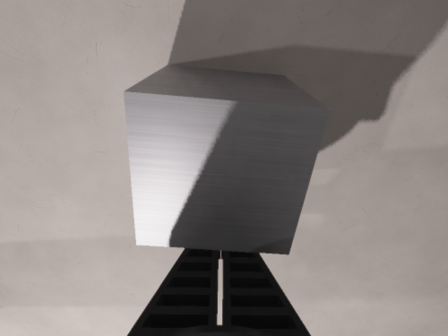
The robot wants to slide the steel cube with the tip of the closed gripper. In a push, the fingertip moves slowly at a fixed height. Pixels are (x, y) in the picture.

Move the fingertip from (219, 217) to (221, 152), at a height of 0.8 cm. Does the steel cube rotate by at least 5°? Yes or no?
No
